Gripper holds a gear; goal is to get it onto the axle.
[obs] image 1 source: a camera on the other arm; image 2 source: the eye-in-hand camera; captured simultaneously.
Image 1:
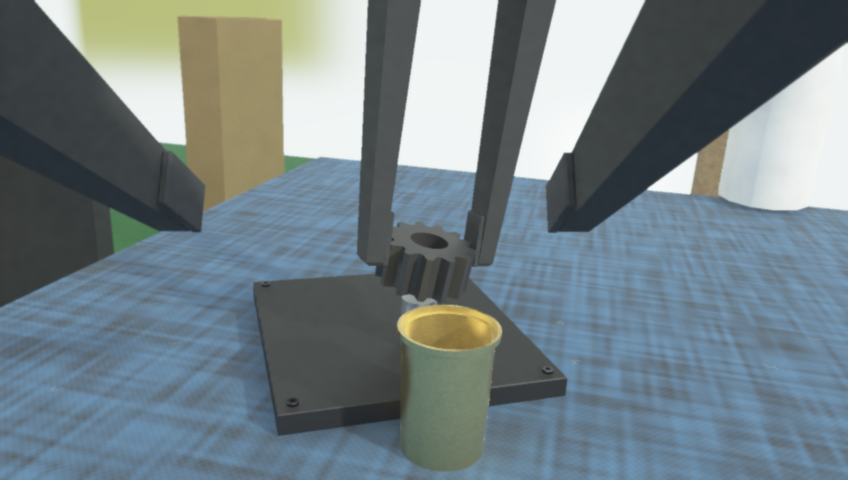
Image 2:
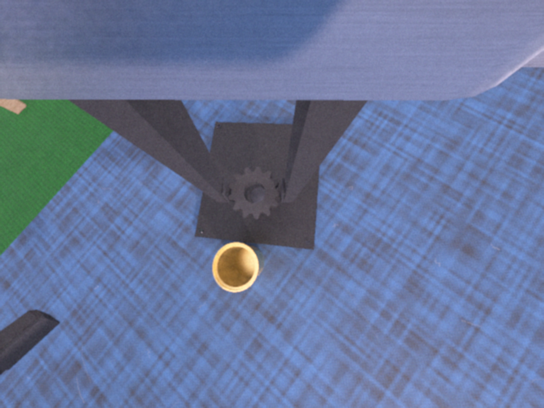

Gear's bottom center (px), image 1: [420, 280]
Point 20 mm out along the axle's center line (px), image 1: [422, 248]

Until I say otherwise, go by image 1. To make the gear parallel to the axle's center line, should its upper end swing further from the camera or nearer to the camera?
Further
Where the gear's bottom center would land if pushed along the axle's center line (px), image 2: [258, 197]
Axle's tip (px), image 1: [419, 297]
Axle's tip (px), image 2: [259, 195]

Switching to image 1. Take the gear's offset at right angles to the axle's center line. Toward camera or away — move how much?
1.9 mm away from the camera.

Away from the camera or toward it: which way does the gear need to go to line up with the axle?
away
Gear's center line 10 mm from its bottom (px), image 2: [255, 193]
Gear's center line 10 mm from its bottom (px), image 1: [425, 256]
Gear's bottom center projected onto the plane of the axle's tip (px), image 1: [419, 299]

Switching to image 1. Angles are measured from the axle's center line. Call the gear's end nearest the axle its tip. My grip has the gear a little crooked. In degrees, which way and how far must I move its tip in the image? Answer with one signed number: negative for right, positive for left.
-9°
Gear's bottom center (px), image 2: [256, 195]
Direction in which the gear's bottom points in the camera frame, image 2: [0.00, 0.08, 1.00]

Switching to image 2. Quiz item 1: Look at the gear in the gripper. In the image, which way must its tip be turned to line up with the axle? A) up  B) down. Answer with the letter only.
B
